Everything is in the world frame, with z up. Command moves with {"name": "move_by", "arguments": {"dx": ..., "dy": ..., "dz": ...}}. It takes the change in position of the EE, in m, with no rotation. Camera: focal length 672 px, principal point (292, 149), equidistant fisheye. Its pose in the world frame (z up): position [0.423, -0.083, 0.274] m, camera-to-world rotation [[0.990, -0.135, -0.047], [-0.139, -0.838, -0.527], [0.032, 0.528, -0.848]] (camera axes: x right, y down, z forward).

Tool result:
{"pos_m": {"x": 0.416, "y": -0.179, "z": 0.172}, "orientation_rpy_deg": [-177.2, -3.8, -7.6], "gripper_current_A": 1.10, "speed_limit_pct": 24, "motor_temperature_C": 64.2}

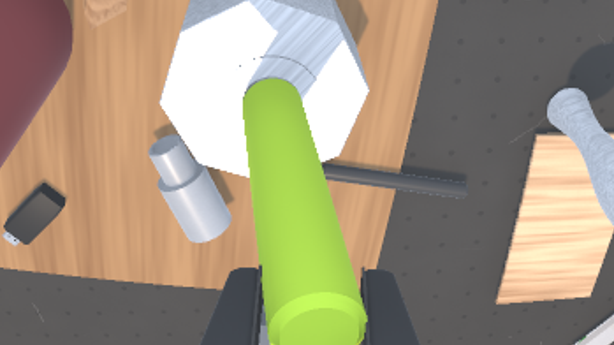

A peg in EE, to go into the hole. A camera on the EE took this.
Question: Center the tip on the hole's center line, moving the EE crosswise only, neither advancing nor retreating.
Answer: {"name": "move_by", "arguments": {"dx": 0.000, "dy": -0.002, "dz": 0.000}}
